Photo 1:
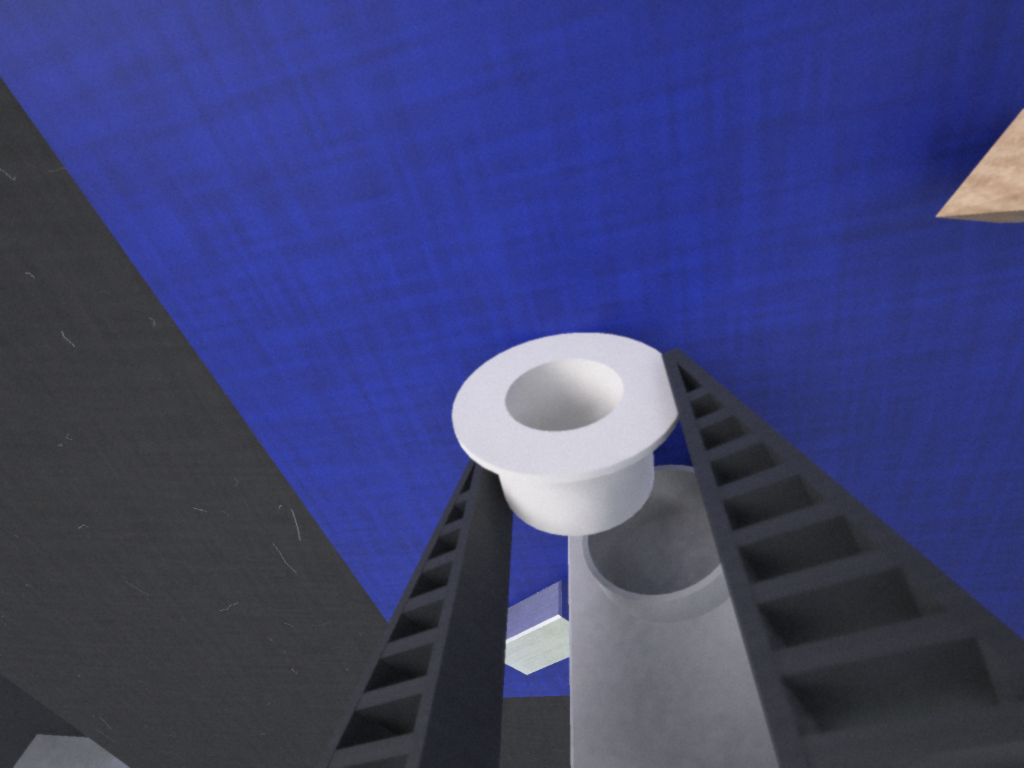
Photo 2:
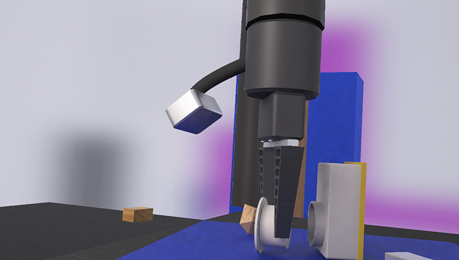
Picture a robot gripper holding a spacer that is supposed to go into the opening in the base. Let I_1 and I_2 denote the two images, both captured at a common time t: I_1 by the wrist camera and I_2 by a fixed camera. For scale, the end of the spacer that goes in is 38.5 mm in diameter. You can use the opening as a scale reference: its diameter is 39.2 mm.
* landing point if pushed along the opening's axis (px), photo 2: [313, 229]
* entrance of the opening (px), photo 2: [311, 223]
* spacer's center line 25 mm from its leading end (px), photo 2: [262, 225]
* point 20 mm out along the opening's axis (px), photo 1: [631, 476]
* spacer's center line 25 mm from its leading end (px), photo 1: [563, 397]
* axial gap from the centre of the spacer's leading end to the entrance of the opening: 23.0 mm
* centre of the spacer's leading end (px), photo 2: [288, 227]

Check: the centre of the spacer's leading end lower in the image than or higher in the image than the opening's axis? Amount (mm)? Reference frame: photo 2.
lower, 5.0 mm

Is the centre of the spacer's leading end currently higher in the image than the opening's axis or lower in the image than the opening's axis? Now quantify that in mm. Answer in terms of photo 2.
lower, 5.0 mm
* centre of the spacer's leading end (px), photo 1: [576, 474]

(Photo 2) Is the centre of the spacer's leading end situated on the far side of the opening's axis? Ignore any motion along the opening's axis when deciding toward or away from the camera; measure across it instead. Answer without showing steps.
no
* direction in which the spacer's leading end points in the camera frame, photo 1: [0.19, 0.80, 0.57]
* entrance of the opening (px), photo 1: [656, 526]

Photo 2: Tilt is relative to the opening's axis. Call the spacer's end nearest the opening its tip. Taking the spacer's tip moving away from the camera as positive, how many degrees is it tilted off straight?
-16°
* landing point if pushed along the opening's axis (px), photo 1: [608, 528]
